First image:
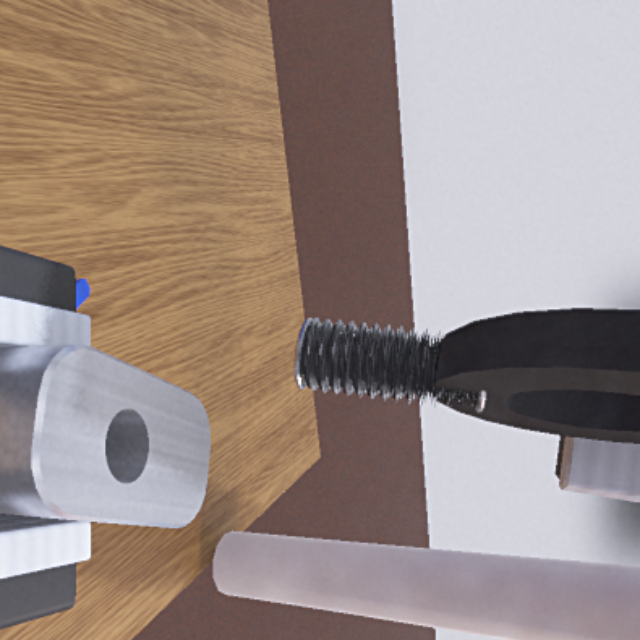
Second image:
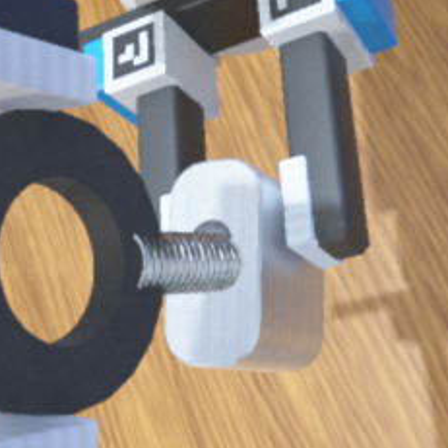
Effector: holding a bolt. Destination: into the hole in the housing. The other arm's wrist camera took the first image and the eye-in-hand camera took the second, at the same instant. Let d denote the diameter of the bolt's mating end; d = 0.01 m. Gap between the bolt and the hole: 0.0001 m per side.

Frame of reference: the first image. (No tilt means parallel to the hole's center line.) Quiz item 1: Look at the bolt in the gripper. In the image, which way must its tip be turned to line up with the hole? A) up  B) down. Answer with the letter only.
B
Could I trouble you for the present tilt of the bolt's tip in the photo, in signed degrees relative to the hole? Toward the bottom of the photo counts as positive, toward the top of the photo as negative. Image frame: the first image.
-8°
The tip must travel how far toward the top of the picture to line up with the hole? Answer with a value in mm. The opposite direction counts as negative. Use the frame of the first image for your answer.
-12.5
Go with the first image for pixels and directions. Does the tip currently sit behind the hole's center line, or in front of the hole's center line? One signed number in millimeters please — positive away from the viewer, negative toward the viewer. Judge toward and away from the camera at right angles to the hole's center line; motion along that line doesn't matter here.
10.8
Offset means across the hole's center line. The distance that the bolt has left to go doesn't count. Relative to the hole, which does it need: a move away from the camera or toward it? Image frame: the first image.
toward
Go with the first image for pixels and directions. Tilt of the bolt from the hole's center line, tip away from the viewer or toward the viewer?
toward
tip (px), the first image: (303, 353)
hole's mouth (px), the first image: (128, 446)
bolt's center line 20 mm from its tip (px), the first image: (456, 370)
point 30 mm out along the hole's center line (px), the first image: (341, 452)
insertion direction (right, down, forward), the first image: [-0.90, -0.02, 0.44]
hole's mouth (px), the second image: (209, 244)
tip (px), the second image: (218, 262)
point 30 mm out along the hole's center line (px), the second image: (118, 213)
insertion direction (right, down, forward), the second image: [0.45, 0.14, 0.88]
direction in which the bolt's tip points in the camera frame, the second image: [0.55, -0.01, 0.84]
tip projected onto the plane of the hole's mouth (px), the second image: (274, 280)
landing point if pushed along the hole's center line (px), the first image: (168, 358)
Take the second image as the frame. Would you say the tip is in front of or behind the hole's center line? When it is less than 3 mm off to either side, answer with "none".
in front
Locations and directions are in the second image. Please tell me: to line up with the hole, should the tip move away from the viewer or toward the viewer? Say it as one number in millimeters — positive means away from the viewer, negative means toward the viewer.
16.3
